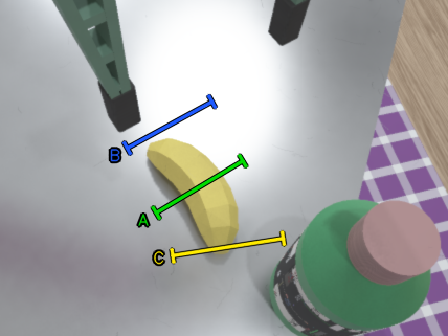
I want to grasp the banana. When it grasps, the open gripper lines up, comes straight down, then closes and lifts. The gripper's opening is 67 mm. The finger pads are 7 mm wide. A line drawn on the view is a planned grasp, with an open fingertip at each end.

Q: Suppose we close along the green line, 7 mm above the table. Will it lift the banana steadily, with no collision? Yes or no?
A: Yes
